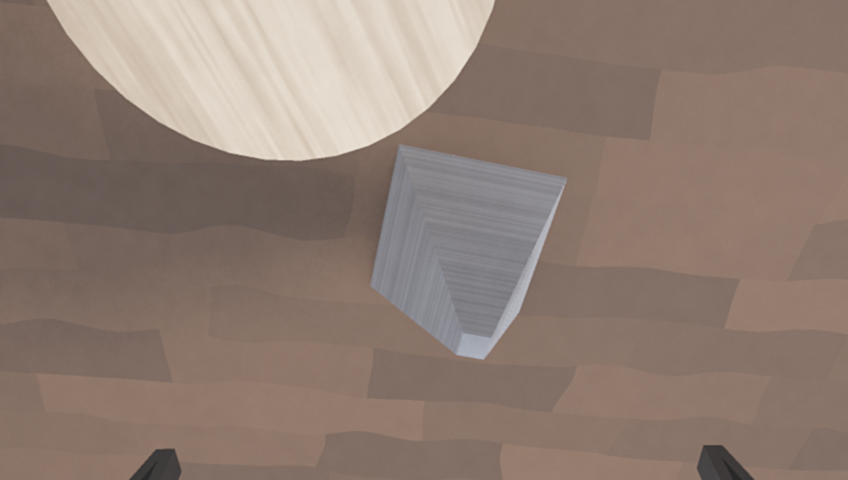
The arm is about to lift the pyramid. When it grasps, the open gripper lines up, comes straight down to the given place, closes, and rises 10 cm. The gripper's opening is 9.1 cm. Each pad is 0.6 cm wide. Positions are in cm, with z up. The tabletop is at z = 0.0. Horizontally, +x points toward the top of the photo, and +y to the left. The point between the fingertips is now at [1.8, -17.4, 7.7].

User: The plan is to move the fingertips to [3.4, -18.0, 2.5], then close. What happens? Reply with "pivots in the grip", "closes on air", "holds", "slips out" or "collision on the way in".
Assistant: slips out

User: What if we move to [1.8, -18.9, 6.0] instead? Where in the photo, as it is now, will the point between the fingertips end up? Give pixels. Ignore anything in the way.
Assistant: [512, 389]

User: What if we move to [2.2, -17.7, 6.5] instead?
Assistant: [453, 393]
